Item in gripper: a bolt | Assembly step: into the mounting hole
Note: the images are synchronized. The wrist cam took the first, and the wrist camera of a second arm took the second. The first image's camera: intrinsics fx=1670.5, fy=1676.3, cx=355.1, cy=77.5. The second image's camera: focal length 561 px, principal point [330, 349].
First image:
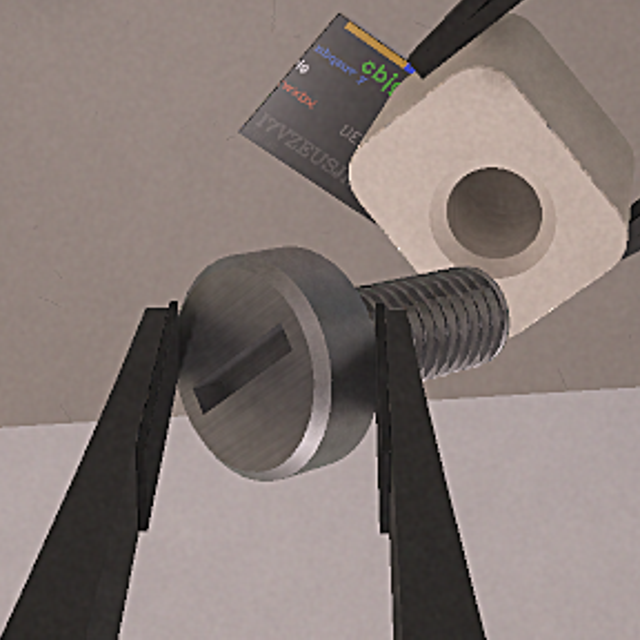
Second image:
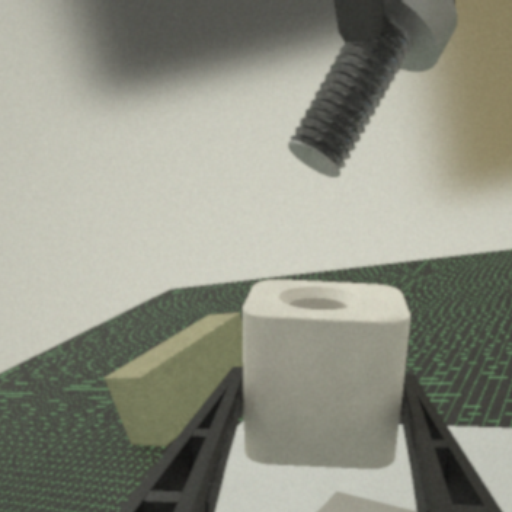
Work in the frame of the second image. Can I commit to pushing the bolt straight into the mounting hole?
No. Swing the bolt's rear end 27 degrees to the left and 20 degrees toward the viewer, pivoting on its tip. Shift the bolt 2 mm to the right and 1 mm toward the viewer. Then guide it straight in.
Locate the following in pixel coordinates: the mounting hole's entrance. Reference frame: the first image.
[492, 218]
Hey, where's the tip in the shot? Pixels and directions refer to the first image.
[472, 314]
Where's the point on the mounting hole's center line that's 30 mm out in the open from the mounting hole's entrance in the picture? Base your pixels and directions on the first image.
[463, 305]
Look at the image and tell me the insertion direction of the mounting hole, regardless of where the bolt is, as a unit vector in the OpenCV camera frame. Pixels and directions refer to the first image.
[0.19, -0.25, 0.95]
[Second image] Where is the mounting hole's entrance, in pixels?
[318, 297]
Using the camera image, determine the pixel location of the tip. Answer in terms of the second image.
[312, 161]
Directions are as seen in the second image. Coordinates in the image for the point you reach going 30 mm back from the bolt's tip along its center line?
[389, 25]
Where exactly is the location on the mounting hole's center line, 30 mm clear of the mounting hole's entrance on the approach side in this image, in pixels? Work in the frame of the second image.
[325, 145]
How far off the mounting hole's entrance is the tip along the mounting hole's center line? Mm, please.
27 mm
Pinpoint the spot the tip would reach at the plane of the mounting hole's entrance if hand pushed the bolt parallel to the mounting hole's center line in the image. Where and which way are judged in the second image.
[308, 295]
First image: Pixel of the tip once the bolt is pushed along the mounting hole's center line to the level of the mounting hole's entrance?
[496, 236]
